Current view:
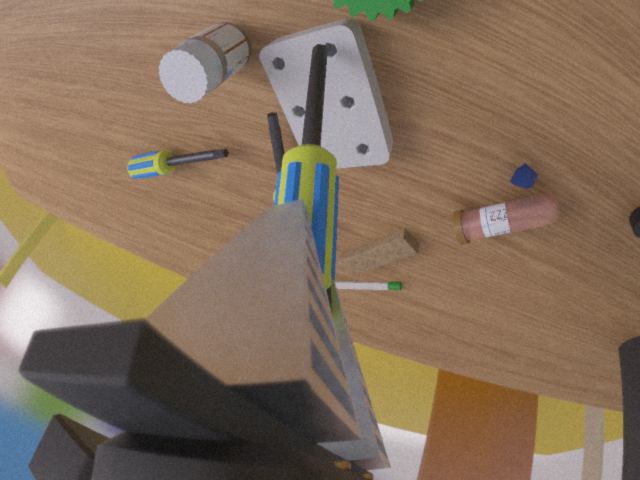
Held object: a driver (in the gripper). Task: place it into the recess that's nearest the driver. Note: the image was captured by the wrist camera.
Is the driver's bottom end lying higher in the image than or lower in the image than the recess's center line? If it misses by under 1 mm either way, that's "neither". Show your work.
Tip at x=320, y=48, recess at x=329, y=50
Gap along the axis ≈ 6.0 mm
Pushed straight in, it lands at x=323, y=45
Its miss has a component of 4.6 px up in the image
Scale that way ≈ 1.73 px/mm
Offset = 4.6 / 1.73 = 2.7 mm
Answer: higher
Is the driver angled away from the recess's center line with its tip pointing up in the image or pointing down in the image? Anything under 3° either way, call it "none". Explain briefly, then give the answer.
Tip at x=320, y=48
50 mm back along its center line: x=313, y=122
If it were straight, that would be at x=281, y=86
The difference has a component of 38.6 px down in the image
At about 2.13 px/mm, that's 38.6 / 2.13 = 18.1 mm
Its tail end leans asin(18.1 / 50) = 21° that way, so its tip points up in the image
Answer: up
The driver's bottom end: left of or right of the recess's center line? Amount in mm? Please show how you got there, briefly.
Tip at x=320, y=48, recess at x=329, y=50
Gap along the axis ≈ 6.0 mm
Pushed straight in, it lands at x=323, y=45
Its miss has a component of 5.8 px left
Scale that way ≈ 1.85 px/mm
Offset = 5.8 / 1.85 = 3.1 mm
Answer: 3.1 mm left
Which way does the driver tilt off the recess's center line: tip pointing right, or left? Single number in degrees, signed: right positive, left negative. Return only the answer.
-13
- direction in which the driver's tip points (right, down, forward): [0.05, -0.95, 0.29]
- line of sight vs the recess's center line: 24°
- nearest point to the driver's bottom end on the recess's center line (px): x=326, y=53
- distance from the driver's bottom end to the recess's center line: 4.1 mm
